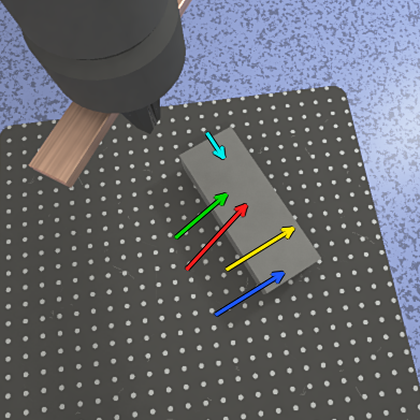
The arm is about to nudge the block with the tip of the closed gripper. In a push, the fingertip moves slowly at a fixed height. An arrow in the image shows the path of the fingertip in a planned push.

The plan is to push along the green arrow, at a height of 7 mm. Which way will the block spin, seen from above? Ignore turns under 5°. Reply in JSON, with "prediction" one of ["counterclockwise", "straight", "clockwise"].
{"prediction": "clockwise"}
